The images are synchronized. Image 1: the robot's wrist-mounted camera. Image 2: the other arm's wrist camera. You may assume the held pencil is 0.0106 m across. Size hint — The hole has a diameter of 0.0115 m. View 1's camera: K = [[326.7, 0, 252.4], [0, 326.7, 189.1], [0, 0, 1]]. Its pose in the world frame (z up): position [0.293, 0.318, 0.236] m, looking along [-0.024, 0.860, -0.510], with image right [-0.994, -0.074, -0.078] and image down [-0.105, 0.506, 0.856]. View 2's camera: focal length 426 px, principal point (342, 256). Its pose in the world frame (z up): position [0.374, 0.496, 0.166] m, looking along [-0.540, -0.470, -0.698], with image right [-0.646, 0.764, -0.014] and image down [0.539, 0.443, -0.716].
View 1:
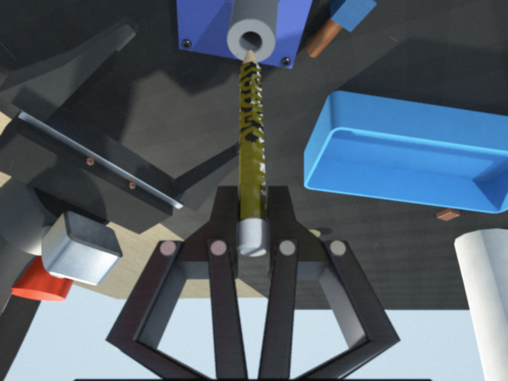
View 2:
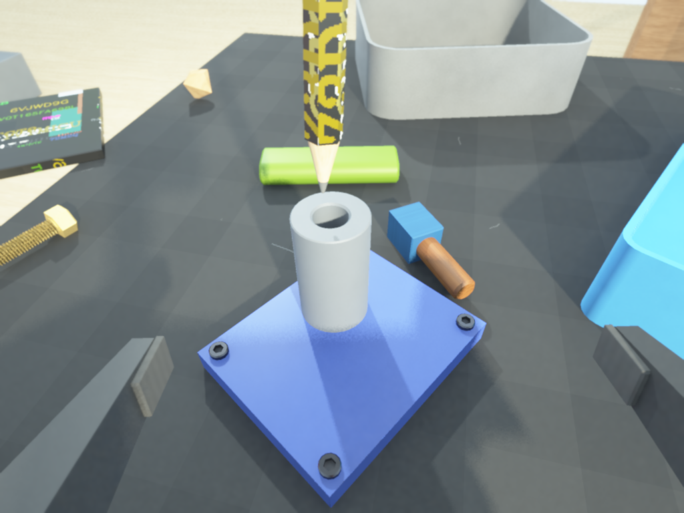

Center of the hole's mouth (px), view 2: (330, 215)
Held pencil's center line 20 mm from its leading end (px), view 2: (323, 128)
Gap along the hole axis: 7.6 mm
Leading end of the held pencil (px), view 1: (249, 47)
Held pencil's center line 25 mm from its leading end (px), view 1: (250, 81)
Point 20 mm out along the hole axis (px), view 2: (328, 158)
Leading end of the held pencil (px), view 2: (322, 192)

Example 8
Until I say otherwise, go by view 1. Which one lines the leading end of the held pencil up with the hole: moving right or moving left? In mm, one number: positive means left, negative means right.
-0.4

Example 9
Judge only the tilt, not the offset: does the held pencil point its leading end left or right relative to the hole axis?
Left

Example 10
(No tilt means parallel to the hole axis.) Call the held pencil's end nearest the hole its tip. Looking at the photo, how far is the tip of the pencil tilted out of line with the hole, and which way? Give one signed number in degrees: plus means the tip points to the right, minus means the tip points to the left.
-5°
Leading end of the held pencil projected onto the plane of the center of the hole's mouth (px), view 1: (250, 37)

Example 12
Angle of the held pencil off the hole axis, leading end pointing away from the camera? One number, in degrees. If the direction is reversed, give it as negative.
+1

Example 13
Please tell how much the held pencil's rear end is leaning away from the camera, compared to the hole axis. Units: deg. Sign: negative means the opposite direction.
-1
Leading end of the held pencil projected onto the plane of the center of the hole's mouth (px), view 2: (324, 212)

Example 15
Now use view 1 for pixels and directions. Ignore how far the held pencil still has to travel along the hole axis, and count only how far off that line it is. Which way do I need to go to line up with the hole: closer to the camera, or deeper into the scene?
Deeper into the scene.

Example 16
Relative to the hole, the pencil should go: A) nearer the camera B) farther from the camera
B
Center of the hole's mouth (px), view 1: (251, 42)
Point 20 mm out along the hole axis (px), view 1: (247, 67)

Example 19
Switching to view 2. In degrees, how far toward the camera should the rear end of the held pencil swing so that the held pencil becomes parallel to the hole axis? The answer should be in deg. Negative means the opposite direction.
+4

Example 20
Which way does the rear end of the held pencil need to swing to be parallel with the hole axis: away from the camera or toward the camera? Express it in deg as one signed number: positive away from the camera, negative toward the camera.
-4

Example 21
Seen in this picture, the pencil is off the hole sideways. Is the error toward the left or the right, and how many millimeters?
Toward the left, 2.0 mm
